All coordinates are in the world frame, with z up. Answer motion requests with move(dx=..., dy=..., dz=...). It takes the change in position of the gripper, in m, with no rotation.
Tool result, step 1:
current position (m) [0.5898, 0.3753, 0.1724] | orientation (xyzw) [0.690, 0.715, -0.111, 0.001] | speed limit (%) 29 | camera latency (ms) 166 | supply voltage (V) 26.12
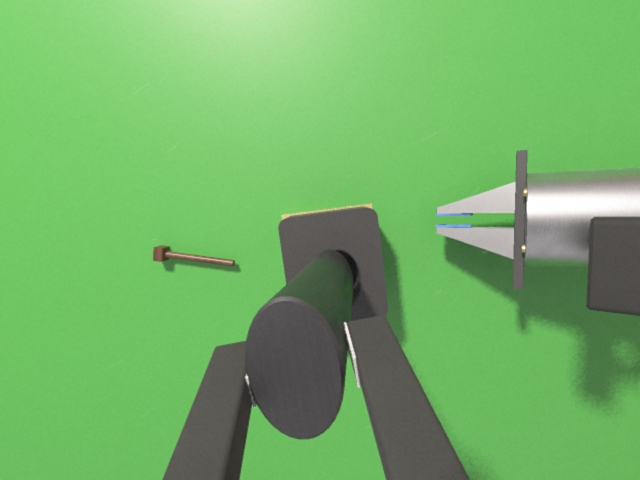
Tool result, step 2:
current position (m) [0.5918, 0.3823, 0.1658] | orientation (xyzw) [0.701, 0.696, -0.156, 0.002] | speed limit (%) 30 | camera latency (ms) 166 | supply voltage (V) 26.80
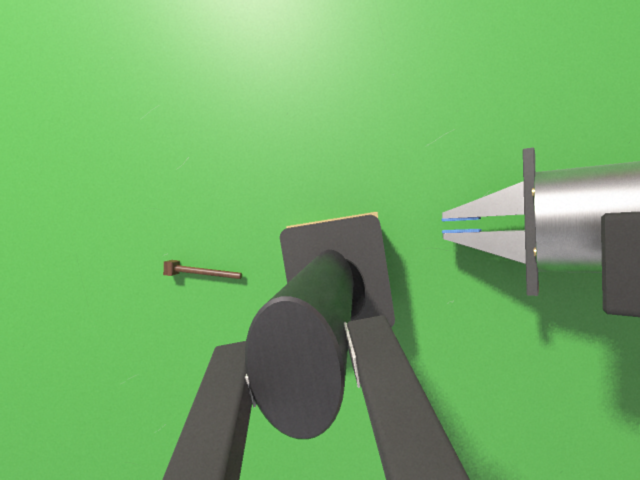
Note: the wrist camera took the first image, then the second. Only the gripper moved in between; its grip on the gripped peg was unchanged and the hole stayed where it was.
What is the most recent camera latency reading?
166 ms
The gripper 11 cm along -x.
move(dx=-0.1100, dy=0.0000, dz=0.0000)
